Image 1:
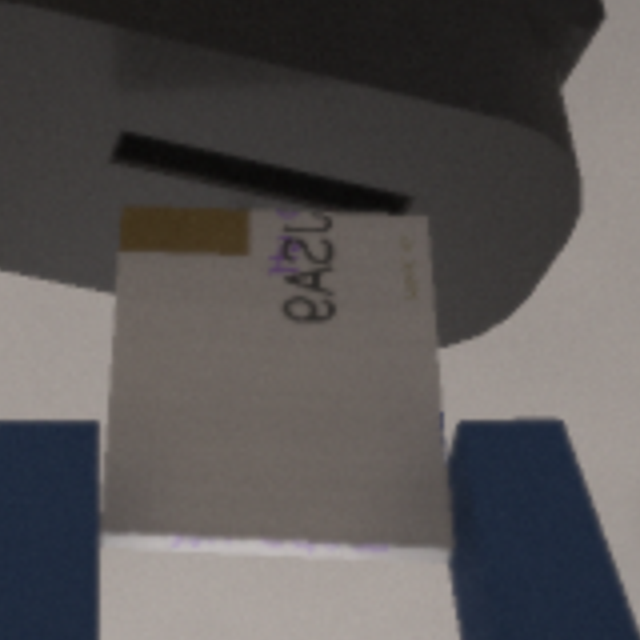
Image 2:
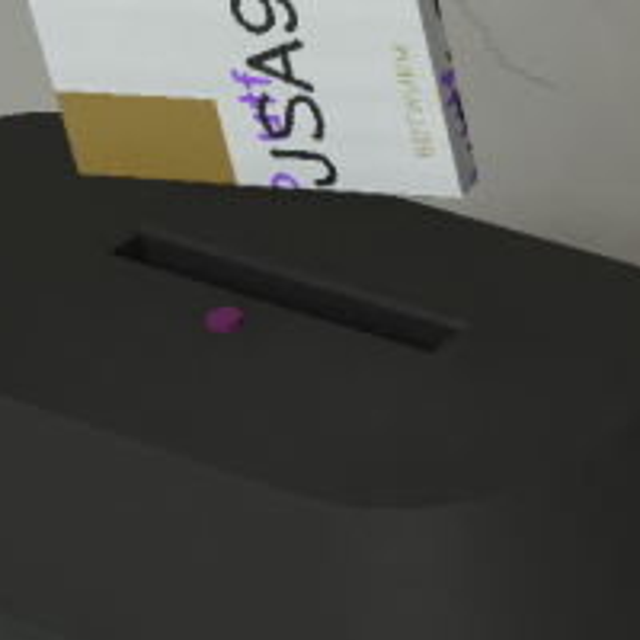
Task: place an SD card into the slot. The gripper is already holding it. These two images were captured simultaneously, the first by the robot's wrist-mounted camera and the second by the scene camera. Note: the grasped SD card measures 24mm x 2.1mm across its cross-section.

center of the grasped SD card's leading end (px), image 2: (277, 179)
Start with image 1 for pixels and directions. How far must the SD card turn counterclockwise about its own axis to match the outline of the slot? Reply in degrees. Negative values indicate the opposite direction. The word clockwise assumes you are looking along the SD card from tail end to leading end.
-15.6
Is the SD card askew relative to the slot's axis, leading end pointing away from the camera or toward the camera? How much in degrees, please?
0.8° toward
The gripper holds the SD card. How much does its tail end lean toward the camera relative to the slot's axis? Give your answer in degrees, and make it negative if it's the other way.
-0.8
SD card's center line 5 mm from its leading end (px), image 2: (255, 96)
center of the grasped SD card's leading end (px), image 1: (272, 218)
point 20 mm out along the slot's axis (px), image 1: (274, 360)
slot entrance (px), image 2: (281, 285)
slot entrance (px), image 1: (263, 179)
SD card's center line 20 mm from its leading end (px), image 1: (273, 413)
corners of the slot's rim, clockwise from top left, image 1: (123, 133), (409, 199), (396, 223), (113, 159)
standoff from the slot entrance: 0.0060 m
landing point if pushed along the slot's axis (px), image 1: (269, 167)
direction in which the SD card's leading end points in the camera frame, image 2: [0.11, 0.75, 0.65]
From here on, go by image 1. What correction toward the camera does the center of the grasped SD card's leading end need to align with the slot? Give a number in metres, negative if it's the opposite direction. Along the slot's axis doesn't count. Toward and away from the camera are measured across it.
-0.0012
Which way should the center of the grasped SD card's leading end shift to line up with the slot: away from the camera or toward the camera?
away
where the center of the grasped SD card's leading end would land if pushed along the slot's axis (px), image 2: (297, 275)
